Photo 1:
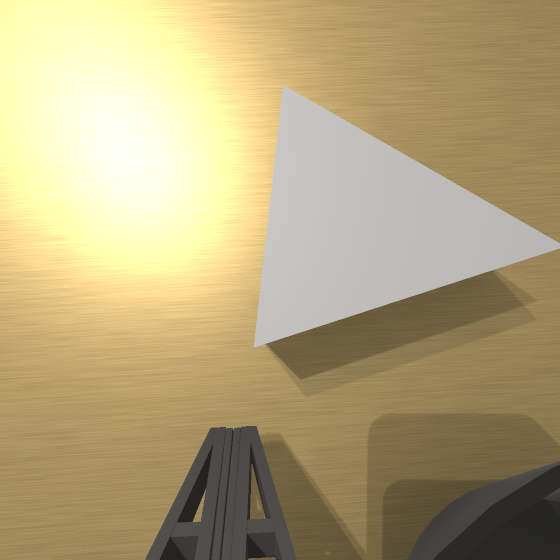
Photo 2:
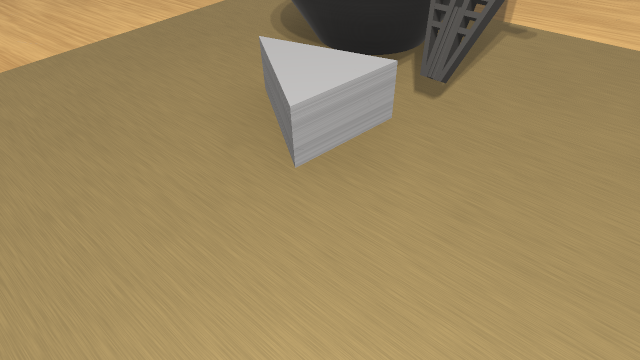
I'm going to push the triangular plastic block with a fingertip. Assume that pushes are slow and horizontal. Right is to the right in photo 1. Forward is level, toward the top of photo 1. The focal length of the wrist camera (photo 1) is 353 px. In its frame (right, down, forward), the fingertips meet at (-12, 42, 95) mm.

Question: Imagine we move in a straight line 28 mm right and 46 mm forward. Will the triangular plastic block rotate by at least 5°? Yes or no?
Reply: Yes
